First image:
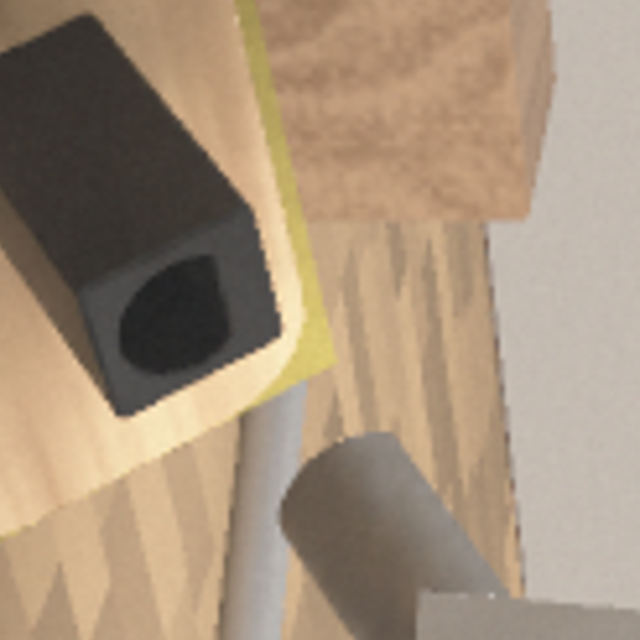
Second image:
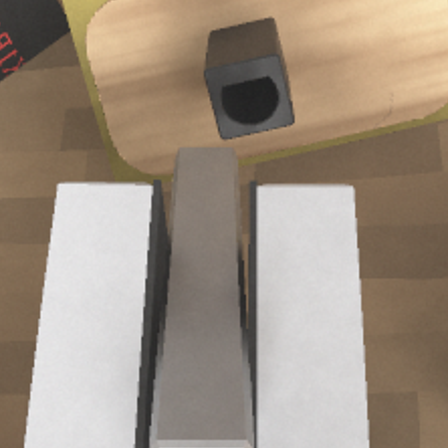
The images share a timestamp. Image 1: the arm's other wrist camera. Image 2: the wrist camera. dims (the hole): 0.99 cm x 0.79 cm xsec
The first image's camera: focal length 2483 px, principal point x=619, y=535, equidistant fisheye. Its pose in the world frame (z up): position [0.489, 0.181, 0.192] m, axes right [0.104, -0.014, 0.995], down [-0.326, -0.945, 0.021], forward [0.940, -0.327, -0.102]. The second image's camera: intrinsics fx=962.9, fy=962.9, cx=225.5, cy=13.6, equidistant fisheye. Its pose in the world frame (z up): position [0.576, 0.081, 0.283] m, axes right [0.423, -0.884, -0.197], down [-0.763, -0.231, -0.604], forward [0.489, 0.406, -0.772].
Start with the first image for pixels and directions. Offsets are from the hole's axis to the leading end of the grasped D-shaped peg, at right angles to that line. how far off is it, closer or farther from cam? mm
closer, 6.6 mm

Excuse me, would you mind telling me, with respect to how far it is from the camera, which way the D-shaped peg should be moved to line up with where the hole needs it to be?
Farther from the camera

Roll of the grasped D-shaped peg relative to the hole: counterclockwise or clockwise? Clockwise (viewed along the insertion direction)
Clockwise

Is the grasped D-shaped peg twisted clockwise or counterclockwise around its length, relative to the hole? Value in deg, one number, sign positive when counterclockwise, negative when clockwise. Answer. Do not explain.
-14

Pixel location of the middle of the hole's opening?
x=185, y=317

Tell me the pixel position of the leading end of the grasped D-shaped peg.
x=344, y=486

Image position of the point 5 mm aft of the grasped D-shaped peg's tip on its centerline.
x=383, y=542

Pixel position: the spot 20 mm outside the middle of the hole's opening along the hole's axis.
x=325, y=502

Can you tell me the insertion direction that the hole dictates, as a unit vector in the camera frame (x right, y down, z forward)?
[-0.55, -0.64, 0.54]

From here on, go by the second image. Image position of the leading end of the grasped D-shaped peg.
x=206, y=162

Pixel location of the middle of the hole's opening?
x=249, y=98

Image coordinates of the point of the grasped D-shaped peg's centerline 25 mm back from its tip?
x=204, y=242

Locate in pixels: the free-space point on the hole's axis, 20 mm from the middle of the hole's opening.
x=250, y=139

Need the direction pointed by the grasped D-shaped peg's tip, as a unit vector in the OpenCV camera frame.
[-0.01, -0.26, 0.97]

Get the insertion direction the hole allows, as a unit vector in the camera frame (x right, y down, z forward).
[0.02, -0.23, 0.97]

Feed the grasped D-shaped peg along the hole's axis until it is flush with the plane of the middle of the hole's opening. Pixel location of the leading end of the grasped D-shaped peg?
x=211, y=107

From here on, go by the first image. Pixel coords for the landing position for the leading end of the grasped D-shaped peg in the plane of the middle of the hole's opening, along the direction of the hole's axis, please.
x=163, y=249

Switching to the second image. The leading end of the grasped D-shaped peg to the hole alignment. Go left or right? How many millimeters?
6.5 mm right

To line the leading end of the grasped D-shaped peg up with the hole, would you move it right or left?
Right
